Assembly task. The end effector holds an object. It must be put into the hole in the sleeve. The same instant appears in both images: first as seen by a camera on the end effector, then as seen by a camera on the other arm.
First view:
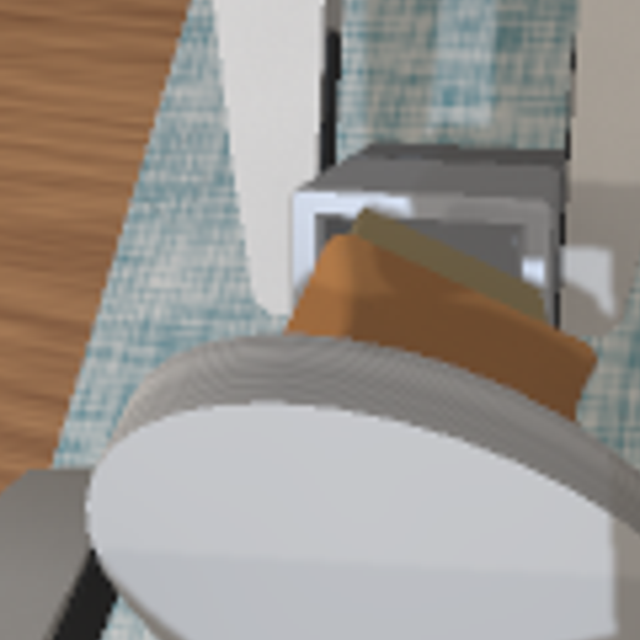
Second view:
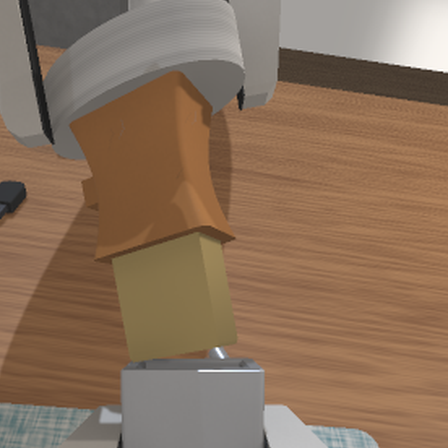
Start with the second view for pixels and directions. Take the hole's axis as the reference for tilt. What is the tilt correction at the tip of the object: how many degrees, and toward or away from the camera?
6° away from the camera
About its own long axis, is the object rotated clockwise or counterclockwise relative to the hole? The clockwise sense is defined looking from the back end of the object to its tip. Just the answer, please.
Clockwise
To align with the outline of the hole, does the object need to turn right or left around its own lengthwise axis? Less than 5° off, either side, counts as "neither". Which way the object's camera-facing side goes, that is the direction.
Right
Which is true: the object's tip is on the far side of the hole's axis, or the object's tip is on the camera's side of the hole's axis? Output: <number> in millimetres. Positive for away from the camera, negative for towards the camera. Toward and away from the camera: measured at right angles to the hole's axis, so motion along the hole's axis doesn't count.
+0.5
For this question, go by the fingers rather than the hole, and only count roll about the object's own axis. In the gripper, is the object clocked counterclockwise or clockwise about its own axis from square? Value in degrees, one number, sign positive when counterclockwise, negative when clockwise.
-25
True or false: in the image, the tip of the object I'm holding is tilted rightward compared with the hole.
True
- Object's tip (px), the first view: [428, 290]
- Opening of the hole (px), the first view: [416, 280]
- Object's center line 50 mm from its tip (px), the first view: [428, 499]
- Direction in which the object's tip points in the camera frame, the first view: [0.00, -0.36, 0.93]
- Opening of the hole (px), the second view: [192, 363]
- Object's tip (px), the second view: [185, 353]
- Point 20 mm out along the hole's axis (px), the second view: [192, 274]
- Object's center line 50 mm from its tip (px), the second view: [145, 136]
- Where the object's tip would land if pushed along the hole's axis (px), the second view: [185, 363]
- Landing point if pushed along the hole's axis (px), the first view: [432, 285]
